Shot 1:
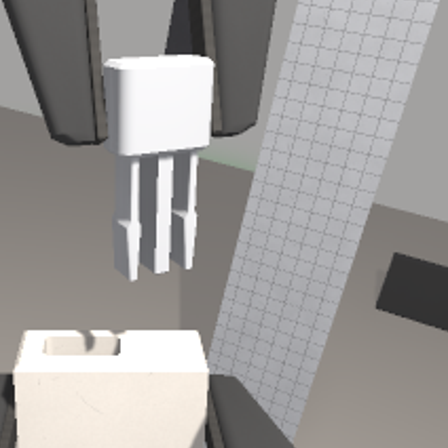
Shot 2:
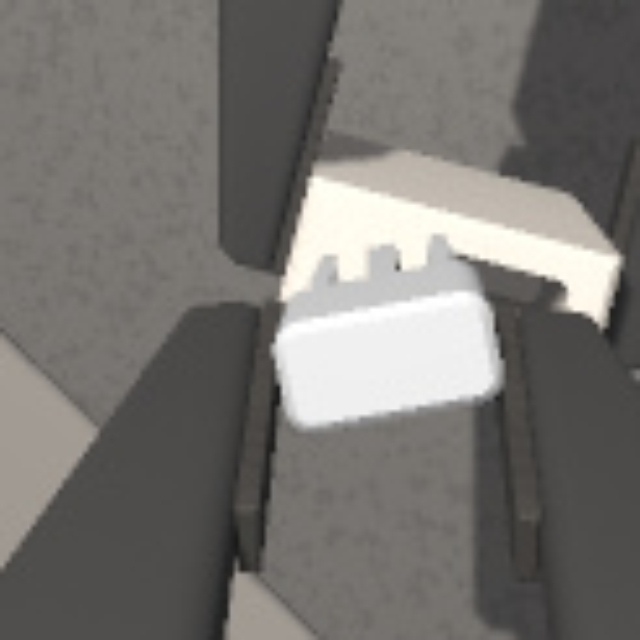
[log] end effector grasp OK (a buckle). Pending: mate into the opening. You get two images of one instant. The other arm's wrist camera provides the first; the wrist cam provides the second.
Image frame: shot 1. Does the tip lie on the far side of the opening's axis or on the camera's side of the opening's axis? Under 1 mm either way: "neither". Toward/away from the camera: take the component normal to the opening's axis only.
camera's side
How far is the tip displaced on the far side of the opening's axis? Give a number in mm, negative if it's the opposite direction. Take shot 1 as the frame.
-3.1
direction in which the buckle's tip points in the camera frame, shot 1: [0.01, 0.93, 0.36]
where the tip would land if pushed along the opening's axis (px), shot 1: (150, 352)
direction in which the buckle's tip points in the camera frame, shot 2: [0.06, 0.01, 1.00]
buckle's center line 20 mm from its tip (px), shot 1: (155, 182)
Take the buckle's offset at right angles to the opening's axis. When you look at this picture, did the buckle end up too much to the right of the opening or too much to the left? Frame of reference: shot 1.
right
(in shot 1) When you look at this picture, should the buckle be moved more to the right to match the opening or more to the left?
left
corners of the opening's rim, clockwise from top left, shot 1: (45, 336), (120, 336), (121, 355), (41, 355)
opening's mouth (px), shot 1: (82, 345)
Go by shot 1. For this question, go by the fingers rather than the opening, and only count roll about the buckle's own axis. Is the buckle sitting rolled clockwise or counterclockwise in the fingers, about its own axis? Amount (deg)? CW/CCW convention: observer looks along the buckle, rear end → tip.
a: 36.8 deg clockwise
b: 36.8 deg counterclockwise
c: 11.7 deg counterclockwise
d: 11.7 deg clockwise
c
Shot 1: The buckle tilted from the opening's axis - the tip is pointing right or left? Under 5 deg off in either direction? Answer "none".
none
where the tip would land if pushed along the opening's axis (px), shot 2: (388, 244)
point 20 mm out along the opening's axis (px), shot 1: (80, 269)
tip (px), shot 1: (153, 267)
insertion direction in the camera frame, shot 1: [0.01, 0.94, 0.35]
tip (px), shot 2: (387, 275)
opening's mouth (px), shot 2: (497, 297)
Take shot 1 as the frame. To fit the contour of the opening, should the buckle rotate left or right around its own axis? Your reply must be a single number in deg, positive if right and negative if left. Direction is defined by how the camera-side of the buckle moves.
-25.9
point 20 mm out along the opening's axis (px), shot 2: (508, 332)
